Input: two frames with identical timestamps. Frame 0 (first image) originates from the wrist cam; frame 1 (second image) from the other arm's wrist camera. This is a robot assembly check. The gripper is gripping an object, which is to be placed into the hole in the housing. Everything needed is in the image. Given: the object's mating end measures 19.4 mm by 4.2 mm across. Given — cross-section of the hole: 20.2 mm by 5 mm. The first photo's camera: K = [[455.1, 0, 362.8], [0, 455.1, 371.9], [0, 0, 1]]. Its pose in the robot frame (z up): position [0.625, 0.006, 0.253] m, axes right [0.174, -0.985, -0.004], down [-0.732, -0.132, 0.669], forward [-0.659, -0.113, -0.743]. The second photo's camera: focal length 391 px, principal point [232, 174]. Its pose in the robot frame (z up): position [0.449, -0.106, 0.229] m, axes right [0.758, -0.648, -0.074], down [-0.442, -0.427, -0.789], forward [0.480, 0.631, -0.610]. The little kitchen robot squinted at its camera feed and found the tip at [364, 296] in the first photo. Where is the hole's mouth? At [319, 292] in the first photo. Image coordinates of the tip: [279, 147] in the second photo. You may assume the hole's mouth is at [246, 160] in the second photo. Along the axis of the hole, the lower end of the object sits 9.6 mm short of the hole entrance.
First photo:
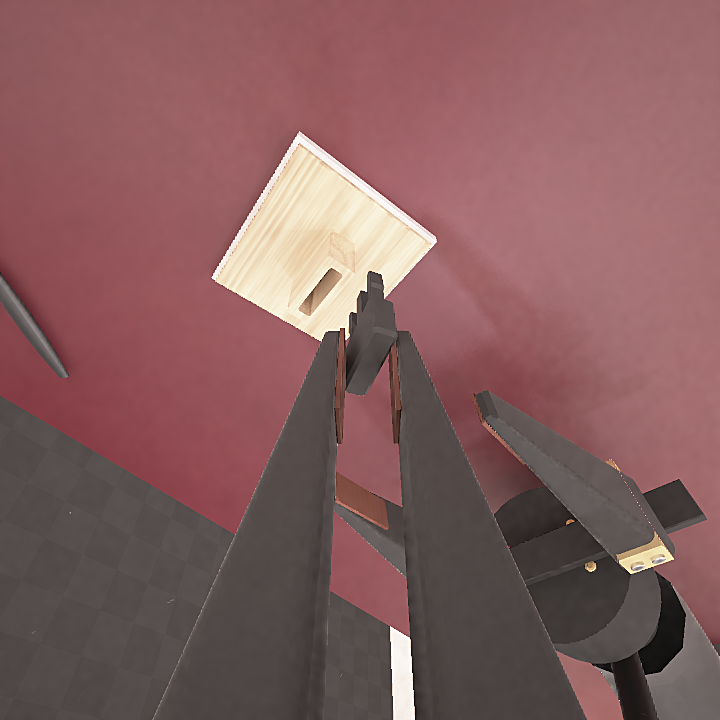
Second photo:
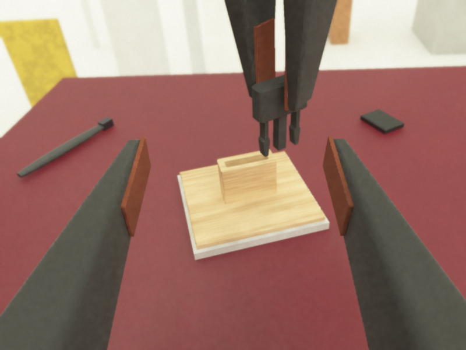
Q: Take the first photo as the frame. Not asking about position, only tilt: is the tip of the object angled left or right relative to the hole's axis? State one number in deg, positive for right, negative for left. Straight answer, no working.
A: -2
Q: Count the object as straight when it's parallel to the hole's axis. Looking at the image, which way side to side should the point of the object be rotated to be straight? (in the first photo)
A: Right
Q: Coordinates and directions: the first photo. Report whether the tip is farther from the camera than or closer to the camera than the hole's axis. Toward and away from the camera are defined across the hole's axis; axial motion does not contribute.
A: Closer
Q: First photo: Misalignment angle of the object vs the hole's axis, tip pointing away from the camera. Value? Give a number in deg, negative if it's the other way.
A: -1
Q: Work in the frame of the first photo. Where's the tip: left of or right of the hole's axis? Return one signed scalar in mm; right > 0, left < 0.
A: 14.3
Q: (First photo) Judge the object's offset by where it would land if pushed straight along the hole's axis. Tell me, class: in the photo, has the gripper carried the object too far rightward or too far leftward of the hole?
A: It has carried it too far rightward.
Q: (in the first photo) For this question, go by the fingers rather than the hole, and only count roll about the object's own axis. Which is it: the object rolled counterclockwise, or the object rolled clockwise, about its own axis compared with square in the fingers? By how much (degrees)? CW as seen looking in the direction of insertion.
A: Clockwise, 22 degrees
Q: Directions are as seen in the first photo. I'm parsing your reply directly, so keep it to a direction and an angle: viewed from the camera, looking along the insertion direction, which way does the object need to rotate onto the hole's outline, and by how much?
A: clockwise 16°
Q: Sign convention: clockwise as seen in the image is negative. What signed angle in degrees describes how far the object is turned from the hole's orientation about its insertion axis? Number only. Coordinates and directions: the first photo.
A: 16
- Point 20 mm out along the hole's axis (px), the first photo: [314, 329]
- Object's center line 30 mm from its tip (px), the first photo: [368, 361]
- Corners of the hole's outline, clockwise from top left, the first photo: [330, 266], [343, 275], [309, 316], [297, 309]
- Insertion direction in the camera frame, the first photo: [0.00, -0.67, 0.74]
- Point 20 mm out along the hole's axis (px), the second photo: [243, 122]
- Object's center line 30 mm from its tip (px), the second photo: [280, 84]
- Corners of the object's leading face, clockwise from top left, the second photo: [259, 152], [292, 139], [298, 143], [265, 157]
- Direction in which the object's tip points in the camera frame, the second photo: [0.06, 0.77, 0.63]
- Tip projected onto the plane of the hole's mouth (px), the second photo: [279, 165]
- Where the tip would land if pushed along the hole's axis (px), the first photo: [364, 279]
